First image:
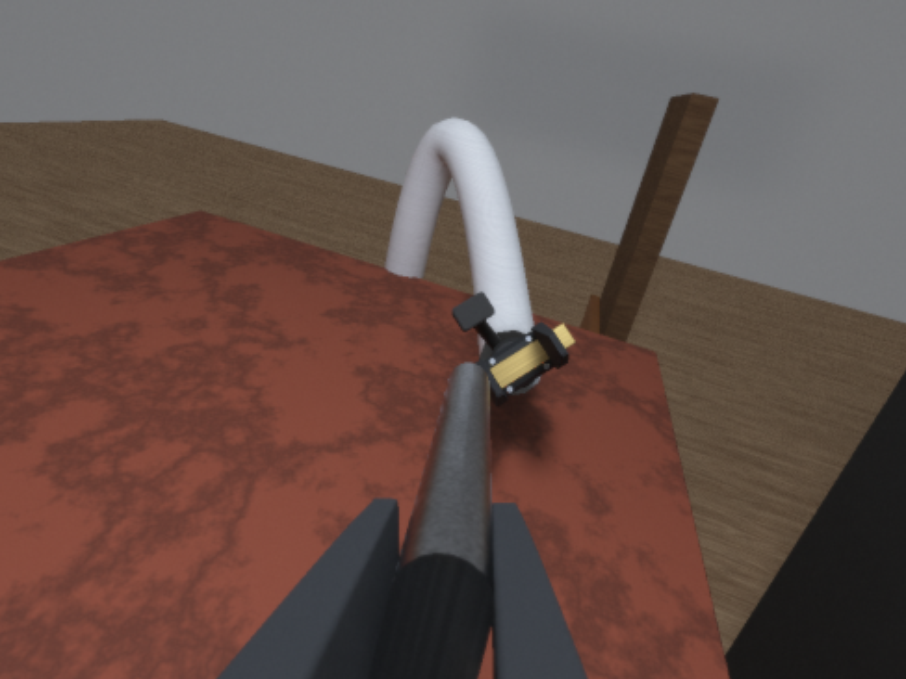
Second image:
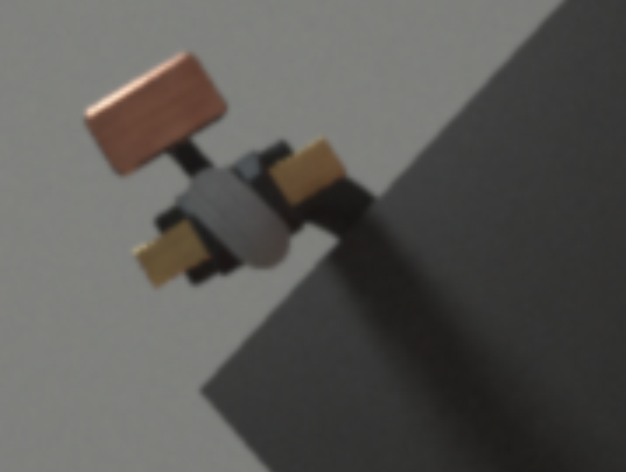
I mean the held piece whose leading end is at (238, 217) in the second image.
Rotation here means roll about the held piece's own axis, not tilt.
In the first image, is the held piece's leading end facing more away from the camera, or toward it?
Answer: away
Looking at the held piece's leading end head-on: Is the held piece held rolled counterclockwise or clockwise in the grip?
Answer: counterclockwise
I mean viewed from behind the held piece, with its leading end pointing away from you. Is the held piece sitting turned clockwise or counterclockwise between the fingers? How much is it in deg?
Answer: clockwise, 14°
